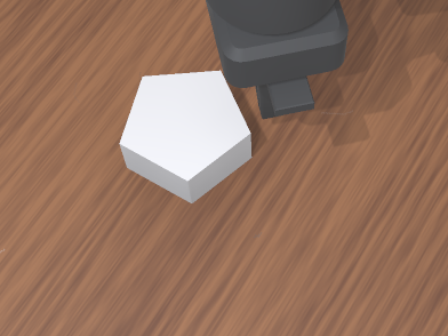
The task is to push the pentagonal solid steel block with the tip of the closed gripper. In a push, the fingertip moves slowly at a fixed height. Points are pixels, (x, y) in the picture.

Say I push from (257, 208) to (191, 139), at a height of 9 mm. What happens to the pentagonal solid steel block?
It slides along with almost no turn.
